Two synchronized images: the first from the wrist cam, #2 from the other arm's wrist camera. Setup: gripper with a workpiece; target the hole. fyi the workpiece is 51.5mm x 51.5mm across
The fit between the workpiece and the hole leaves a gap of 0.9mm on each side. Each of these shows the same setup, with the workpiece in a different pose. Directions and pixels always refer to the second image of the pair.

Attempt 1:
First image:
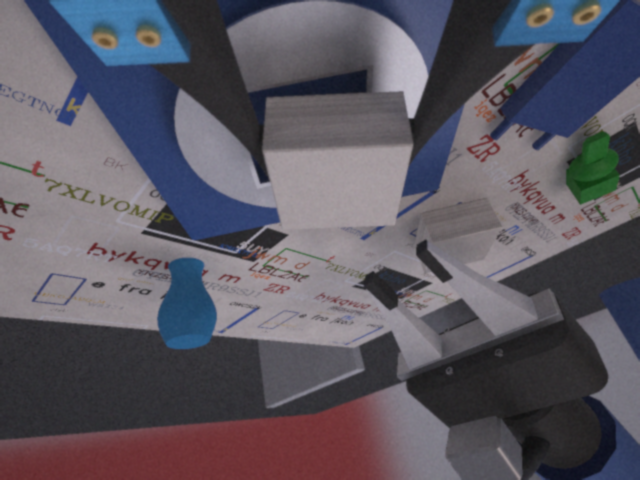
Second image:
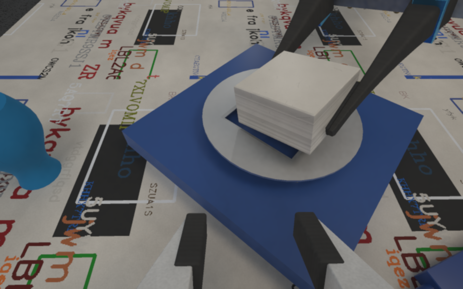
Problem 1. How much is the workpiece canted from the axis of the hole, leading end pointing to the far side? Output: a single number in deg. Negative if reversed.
-4
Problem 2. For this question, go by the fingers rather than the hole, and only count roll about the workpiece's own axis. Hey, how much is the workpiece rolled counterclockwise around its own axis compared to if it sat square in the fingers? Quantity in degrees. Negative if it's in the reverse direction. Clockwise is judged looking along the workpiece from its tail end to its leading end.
0
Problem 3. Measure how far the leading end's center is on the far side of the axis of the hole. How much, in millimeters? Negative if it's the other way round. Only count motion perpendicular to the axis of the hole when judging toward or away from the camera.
-5.1
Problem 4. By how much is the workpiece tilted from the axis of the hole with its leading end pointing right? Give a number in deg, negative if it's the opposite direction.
10
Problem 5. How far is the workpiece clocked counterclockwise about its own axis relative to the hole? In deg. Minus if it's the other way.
-2

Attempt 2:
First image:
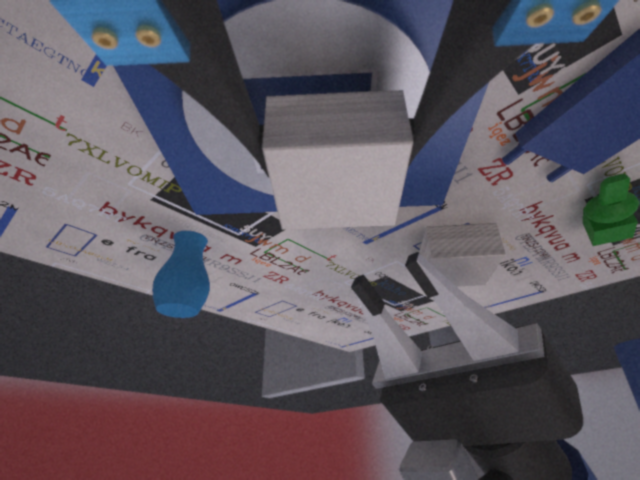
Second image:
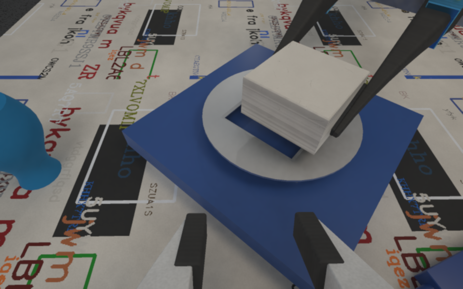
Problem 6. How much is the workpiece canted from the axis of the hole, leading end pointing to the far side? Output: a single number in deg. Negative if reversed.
0
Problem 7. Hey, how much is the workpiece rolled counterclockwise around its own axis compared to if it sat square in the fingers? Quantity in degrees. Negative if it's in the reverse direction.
0
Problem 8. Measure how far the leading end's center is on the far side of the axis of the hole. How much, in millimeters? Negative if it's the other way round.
-3.6
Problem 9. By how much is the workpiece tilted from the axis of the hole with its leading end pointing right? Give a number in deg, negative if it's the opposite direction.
0
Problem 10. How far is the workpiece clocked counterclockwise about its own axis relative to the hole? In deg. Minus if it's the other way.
0

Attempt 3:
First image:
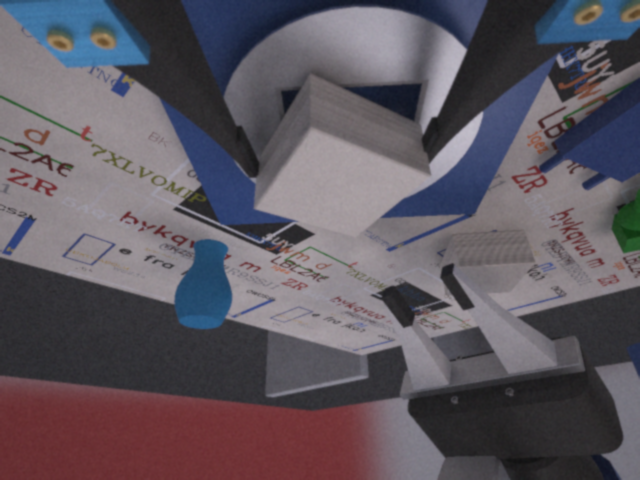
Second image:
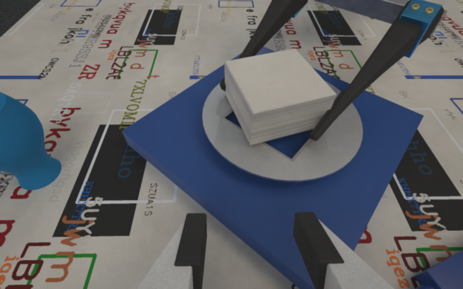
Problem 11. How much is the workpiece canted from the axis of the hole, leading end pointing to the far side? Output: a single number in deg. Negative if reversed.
0
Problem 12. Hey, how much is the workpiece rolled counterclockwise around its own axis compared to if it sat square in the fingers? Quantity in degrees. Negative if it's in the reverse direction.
-31
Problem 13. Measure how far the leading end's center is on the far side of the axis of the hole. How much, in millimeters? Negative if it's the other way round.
2.6
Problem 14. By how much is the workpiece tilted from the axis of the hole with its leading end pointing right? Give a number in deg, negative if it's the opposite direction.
1
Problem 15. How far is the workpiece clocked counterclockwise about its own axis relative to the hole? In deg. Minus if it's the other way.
-31

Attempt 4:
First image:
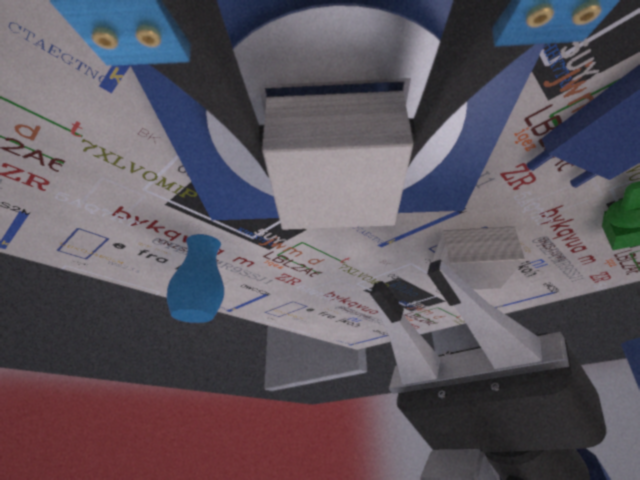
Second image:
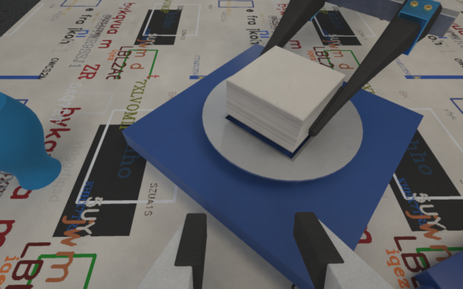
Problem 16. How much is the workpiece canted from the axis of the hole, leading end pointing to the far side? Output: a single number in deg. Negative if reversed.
0
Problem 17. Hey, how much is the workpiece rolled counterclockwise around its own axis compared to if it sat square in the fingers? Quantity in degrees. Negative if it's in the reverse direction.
0
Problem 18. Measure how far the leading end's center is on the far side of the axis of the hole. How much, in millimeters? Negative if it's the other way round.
0.0
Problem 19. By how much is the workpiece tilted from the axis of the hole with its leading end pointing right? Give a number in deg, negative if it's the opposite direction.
0
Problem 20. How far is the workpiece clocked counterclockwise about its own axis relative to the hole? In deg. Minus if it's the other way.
0

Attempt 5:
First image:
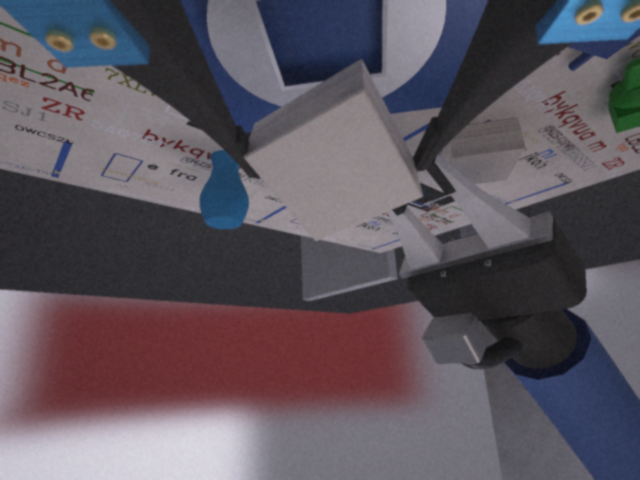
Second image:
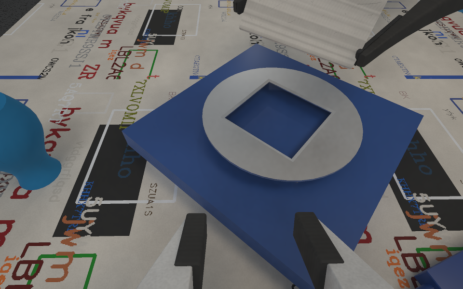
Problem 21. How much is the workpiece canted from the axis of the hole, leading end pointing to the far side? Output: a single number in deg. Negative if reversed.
-26
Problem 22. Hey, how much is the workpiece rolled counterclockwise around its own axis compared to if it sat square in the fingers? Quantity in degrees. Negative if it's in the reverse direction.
29
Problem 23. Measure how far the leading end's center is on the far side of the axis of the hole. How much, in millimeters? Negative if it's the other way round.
-3.7
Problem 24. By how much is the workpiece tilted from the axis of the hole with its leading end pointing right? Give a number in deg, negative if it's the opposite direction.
-10
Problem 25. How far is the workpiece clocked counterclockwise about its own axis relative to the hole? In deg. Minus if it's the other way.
23
